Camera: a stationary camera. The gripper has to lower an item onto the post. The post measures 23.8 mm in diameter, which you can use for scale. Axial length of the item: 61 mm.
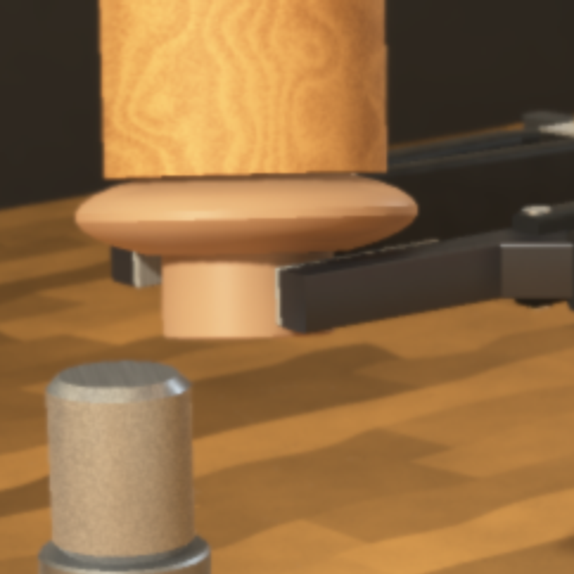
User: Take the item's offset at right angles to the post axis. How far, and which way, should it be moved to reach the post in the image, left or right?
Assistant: 21.7 mm left
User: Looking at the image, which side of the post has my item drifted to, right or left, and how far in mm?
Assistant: Right, 21.7 mm
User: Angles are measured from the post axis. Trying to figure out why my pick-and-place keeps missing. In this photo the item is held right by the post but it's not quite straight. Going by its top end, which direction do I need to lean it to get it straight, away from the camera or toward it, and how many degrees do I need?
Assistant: Toward the camera, 10°
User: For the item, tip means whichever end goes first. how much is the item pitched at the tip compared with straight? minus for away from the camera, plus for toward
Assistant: +10°
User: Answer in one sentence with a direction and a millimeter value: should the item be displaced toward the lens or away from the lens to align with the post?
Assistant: It should be displaced 6.1 mm toward the lens.
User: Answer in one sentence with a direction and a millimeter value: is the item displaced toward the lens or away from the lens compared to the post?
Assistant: It is displaced 6.1 mm away from the lens.
